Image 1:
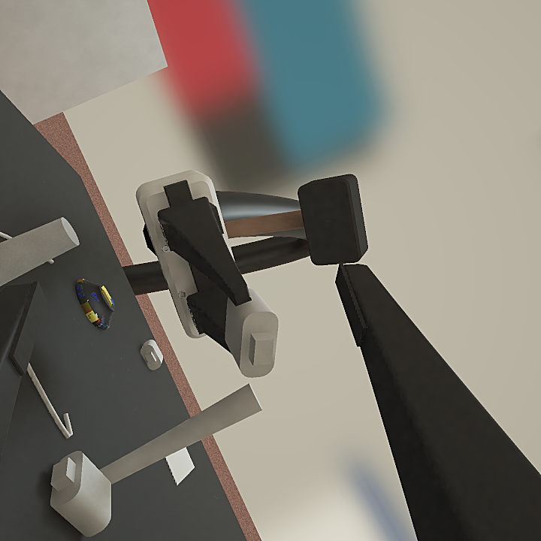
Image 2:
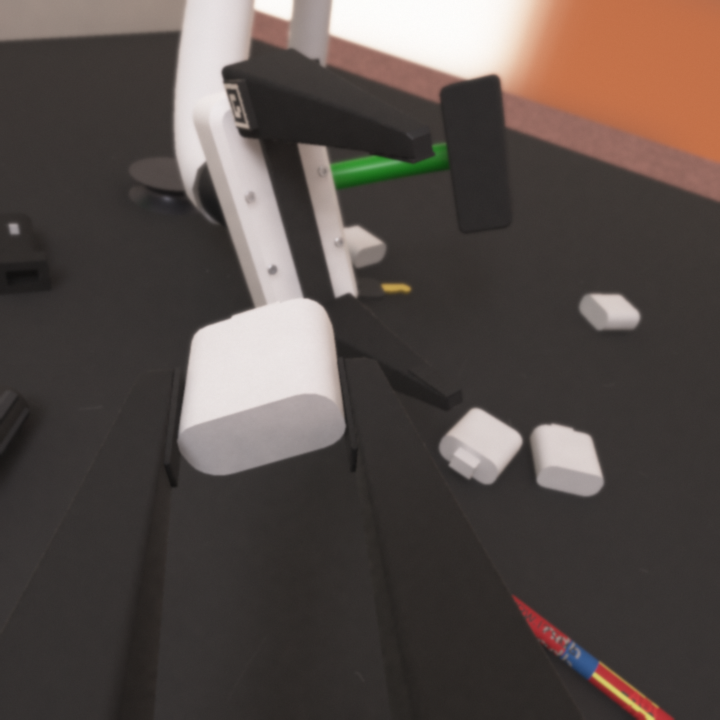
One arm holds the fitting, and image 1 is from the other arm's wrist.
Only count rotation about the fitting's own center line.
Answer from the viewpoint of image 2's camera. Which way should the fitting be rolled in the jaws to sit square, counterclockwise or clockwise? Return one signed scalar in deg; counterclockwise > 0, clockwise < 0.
-19
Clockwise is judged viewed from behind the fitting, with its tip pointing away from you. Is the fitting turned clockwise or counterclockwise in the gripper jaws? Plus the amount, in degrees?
Counterclockwise, 19°
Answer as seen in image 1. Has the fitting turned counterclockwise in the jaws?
No
